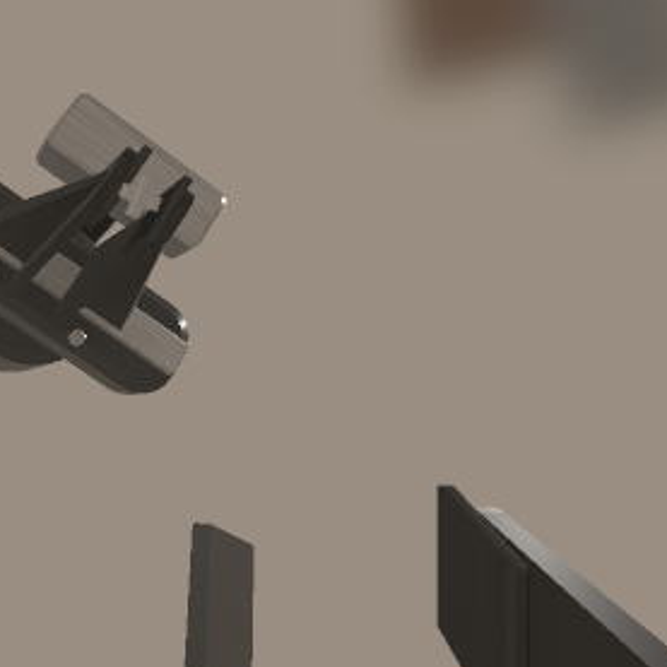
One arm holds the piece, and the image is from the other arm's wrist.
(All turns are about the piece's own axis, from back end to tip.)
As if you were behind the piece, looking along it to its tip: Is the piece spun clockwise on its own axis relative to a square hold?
yes
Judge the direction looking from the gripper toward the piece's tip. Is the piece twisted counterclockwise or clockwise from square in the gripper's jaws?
clockwise
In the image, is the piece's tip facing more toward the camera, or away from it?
toward
